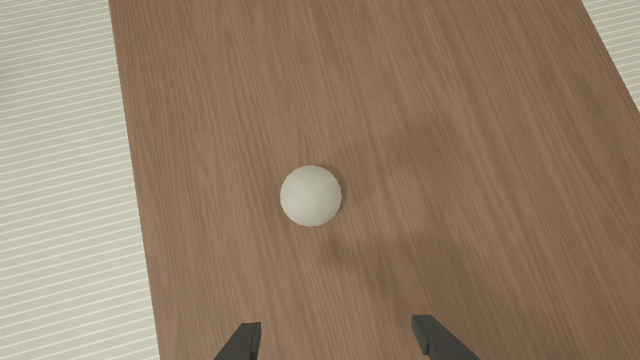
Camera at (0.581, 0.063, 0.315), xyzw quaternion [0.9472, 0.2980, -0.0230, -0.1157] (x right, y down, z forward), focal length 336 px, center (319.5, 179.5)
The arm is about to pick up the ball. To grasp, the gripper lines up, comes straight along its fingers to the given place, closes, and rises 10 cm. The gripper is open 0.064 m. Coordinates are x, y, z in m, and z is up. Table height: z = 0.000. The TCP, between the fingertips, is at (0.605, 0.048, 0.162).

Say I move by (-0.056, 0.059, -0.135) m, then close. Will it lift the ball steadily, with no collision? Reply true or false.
true

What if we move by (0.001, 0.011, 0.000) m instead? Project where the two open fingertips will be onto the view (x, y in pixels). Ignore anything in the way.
(278, 306) and (426, 299)

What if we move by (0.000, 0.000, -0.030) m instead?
(269, 315) and (394, 310)
